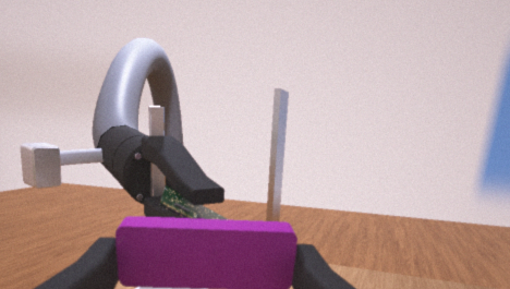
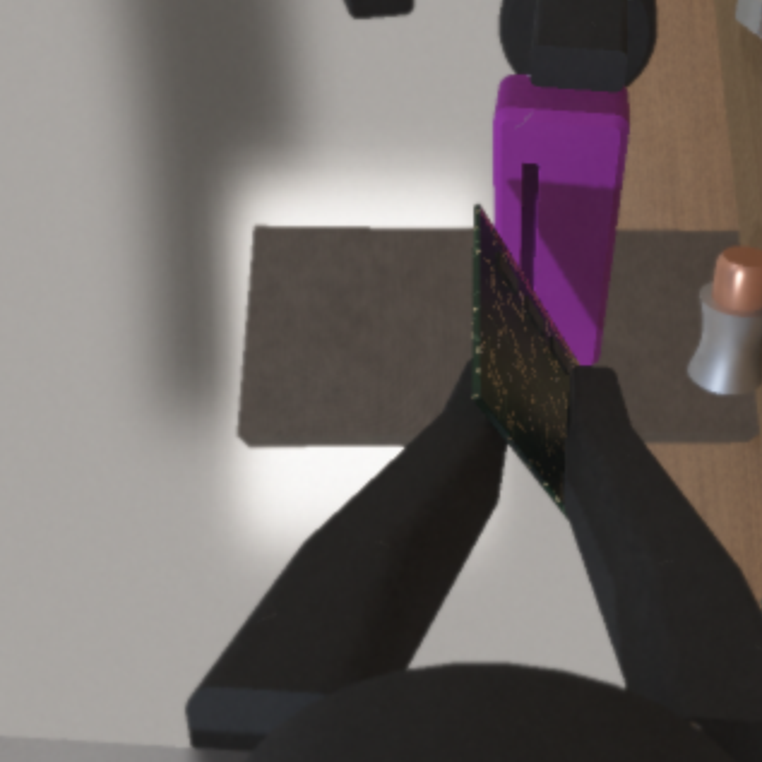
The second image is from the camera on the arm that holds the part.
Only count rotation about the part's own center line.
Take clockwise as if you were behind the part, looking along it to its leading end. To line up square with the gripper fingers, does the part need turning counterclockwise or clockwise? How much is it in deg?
clockwise, 28.0°

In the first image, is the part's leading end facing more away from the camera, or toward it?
toward
